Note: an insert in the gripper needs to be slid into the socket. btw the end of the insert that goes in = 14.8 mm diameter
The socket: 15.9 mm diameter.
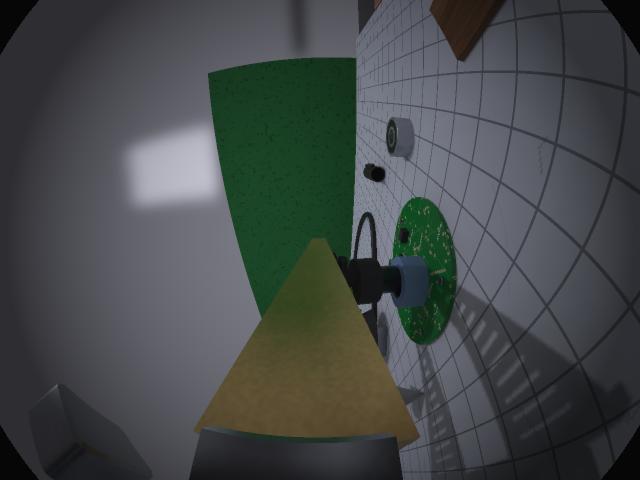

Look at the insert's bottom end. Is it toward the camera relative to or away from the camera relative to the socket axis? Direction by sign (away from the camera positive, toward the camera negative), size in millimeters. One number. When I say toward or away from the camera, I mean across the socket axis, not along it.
-1.3
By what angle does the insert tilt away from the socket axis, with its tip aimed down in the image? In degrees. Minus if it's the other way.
-2
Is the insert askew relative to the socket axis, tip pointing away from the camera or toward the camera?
Away
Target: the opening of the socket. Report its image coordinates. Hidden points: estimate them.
(396, 282)
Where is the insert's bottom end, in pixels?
(394, 278)
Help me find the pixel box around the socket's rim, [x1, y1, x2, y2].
[392, 267, 401, 296]
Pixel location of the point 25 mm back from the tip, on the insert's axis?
(350, 282)
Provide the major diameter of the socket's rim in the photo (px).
29 px
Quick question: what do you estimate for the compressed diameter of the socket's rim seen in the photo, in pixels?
9 px
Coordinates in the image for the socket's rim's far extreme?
(392, 282)
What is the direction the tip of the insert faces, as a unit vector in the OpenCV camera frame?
[0.99, -0.02, 0.16]
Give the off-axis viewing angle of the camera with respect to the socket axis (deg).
72°
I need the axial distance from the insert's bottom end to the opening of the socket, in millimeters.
1.4 mm
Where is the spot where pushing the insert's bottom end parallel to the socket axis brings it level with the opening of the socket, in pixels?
(397, 278)
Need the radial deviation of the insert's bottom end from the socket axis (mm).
2.4 mm
